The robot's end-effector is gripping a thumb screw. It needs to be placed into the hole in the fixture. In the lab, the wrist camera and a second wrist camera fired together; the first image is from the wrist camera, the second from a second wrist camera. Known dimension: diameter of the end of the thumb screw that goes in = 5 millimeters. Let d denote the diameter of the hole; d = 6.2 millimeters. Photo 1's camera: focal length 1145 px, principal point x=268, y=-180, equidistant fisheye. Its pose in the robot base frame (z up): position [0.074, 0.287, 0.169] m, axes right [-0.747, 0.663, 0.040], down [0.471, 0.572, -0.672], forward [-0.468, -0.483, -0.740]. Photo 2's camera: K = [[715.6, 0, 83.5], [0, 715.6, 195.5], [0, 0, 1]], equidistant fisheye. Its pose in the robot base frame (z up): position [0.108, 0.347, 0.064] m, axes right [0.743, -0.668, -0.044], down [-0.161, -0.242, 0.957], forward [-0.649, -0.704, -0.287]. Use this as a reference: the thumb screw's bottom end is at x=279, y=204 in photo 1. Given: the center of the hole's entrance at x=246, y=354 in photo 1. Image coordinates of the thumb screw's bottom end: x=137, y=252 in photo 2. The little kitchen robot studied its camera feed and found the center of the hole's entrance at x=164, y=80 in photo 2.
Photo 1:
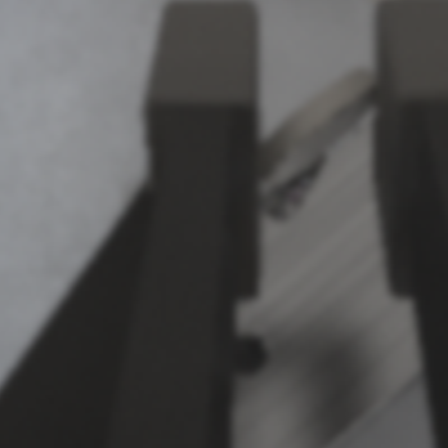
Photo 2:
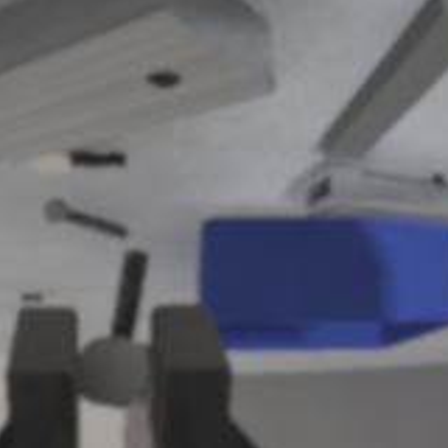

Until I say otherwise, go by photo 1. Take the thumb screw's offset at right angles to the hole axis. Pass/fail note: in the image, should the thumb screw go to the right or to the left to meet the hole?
To the left
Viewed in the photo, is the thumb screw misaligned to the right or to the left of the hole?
Right
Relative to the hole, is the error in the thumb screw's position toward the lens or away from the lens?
Away from the lens
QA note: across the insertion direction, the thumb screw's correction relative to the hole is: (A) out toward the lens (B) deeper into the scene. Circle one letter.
A
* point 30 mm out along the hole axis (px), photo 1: x=252, y=287
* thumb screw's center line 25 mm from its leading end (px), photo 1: x=326, y=112
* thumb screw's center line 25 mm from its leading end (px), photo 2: x=111, y=392
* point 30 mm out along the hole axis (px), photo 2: x=162, y=250
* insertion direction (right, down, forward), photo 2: [0.04, -0.96, 0.29]
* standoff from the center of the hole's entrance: 28 mm
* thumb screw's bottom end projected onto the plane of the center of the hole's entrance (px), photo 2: x=140, y=106
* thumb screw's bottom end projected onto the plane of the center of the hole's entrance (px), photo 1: x=270, y=278
